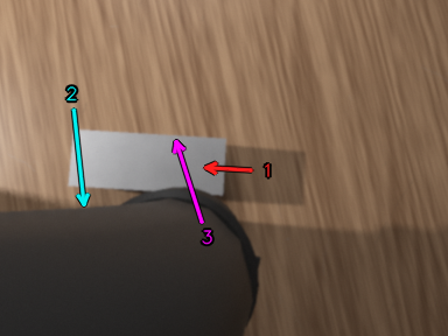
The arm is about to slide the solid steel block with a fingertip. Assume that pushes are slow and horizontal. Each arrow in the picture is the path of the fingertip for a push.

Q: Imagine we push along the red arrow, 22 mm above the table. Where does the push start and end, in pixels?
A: From (251, 170) to (206, 167)

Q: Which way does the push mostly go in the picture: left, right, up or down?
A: left

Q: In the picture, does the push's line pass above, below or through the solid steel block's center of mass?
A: Through it

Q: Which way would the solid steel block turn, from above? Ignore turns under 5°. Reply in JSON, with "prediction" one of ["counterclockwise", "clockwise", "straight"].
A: {"prediction": "straight"}
